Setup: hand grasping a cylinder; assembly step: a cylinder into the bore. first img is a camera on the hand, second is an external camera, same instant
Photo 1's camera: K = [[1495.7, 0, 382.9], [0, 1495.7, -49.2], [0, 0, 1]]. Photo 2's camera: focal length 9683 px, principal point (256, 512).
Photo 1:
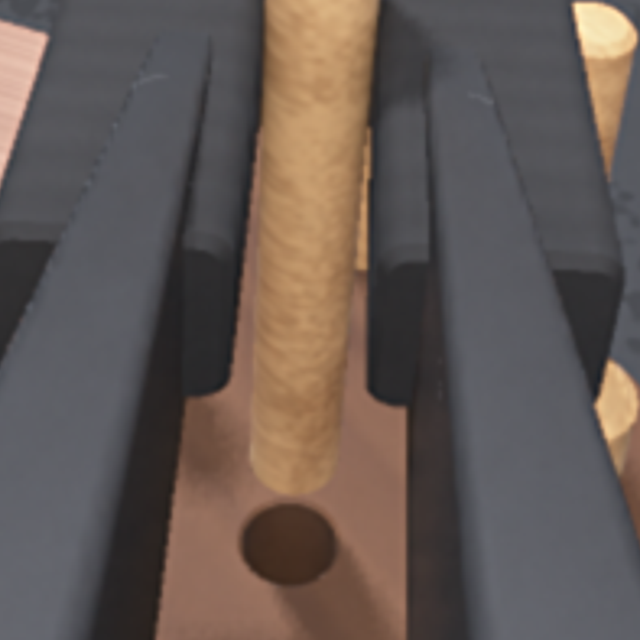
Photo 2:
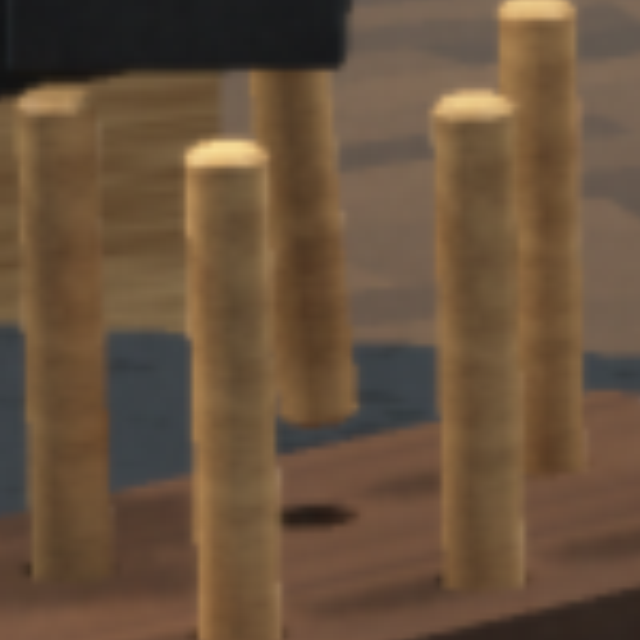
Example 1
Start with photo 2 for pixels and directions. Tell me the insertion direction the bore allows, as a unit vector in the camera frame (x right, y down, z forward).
[0.03, 0.96, 0.28]
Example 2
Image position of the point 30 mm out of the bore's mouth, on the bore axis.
(301, 102)
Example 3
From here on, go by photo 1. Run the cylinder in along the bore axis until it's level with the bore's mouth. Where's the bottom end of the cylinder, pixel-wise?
(289, 533)
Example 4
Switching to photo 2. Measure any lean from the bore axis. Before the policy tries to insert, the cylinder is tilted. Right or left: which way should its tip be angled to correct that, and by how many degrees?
Left, 3 degrees
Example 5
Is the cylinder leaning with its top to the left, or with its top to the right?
Top to the left
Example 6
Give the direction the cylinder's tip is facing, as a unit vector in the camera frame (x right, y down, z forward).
[0.08, 0.96, 0.27]
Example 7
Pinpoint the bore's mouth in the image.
(313, 514)
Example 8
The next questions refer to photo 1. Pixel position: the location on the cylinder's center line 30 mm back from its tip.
(316, 102)
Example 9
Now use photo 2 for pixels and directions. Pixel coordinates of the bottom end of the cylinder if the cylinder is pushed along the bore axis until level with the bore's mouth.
(321, 514)
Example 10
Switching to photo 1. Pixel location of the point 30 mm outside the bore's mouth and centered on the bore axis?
(311, 191)
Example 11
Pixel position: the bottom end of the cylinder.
(294, 462)
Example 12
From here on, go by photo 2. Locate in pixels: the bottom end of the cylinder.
(318, 419)
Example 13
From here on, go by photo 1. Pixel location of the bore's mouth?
(289, 540)
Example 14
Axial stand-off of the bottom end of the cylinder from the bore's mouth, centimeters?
0.70 cm
